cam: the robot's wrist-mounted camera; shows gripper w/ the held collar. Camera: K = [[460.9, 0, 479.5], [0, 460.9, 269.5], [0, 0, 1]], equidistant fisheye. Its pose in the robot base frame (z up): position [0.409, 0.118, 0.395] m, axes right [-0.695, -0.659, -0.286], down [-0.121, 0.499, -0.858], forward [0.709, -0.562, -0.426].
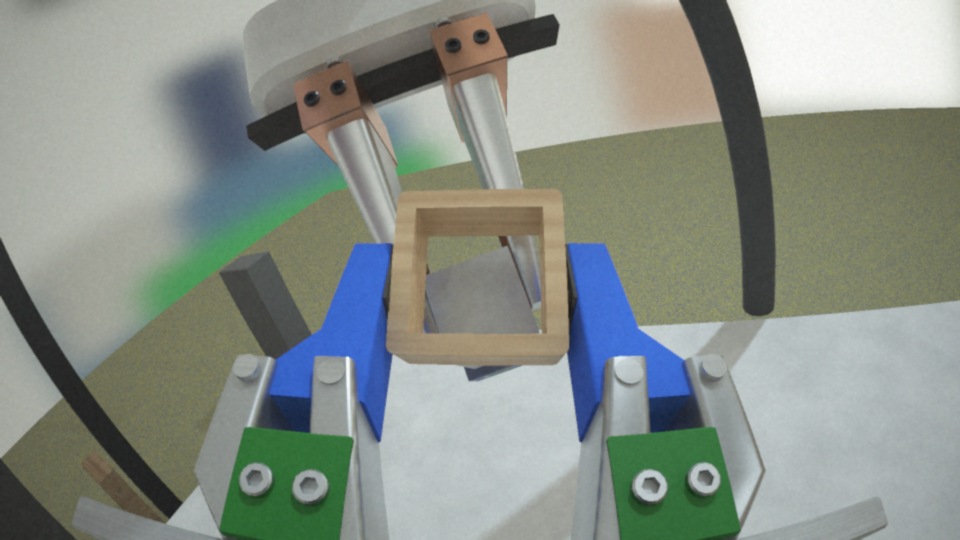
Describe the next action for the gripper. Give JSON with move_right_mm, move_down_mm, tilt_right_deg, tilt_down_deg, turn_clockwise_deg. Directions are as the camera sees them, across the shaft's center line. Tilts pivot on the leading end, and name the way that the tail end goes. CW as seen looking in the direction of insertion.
{"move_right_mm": -1.8, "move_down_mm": 1.2, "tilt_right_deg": -1, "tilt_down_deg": 6, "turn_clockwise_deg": -20}

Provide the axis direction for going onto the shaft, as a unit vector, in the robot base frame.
[0.60, -0.49, -0.64]

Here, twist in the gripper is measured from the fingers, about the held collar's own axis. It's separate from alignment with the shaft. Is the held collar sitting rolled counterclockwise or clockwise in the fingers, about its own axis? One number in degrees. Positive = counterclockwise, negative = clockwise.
-1

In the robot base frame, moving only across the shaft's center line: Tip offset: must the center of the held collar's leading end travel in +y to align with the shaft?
Yes

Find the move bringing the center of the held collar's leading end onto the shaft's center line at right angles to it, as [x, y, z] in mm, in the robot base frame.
[1.0, 1.9, -0.5]
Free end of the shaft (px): [479, 304]
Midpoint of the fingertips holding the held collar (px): [479, 271]
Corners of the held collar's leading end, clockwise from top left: [412, 221], [555, 219], [560, 365], [403, 364]
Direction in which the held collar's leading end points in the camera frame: [0.07, 0.32, 0.94]

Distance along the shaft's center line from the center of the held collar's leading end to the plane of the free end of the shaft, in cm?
Unclear from nearly end-on: probably 1.00 to 2.20 cm. A look from the side would settle it.
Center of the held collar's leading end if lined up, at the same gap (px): [474, 295]
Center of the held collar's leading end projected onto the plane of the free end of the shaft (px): [486, 299]
